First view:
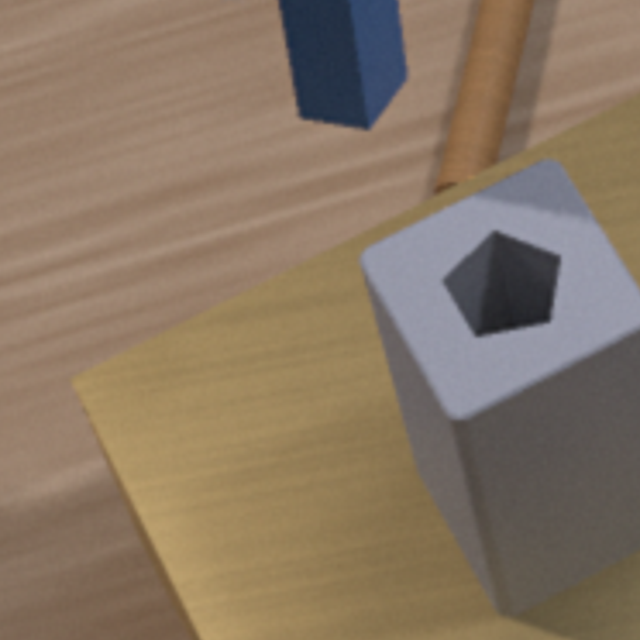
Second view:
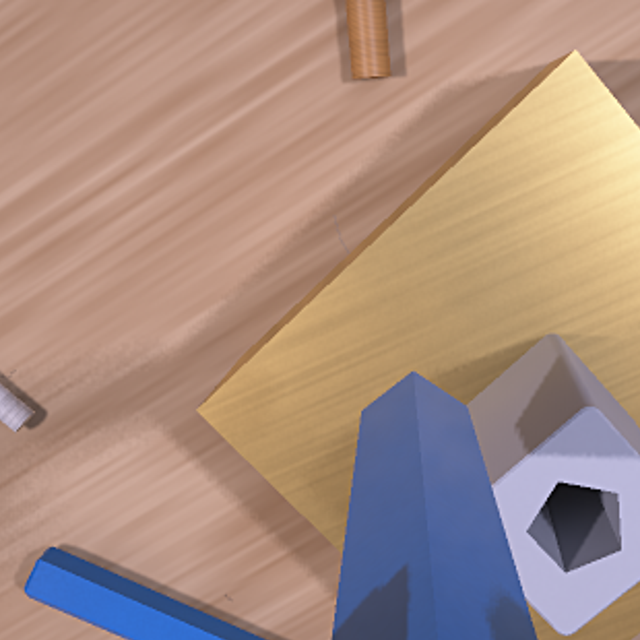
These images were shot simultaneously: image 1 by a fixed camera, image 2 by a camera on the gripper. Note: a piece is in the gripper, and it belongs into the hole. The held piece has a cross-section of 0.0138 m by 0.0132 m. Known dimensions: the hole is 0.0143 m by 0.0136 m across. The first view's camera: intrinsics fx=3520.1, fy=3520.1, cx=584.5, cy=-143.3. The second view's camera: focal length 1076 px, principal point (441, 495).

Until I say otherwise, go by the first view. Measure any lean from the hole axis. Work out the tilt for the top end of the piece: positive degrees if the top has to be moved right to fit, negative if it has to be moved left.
-3°
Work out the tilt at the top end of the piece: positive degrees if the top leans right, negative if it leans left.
+3°
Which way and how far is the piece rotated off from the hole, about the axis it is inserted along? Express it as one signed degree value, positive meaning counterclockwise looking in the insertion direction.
-23°
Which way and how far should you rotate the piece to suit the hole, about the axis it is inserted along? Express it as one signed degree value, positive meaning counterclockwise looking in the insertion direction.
+23°
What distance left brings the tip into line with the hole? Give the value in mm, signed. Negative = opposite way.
-13
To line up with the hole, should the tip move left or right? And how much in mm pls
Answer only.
13 mm right
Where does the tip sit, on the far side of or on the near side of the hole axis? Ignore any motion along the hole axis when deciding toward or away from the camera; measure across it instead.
far side
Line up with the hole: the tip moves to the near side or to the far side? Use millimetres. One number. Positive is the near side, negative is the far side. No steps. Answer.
+26
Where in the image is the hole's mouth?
(504, 285)
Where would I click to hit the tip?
(347, 88)
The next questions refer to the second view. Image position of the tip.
(415, 423)
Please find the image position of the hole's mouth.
(577, 526)
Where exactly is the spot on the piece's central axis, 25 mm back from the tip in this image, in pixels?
(419, 476)
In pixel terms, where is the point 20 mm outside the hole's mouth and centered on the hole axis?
(596, 582)
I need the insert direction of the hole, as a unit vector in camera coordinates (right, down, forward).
[0.00, -0.33, 0.94]
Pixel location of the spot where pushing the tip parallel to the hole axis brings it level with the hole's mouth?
(416, 408)
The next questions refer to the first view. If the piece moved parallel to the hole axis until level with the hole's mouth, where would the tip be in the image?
(357, 124)
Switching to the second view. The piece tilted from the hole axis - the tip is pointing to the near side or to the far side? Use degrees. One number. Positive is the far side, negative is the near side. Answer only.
+2
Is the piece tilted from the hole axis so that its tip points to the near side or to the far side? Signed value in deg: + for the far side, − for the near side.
+2
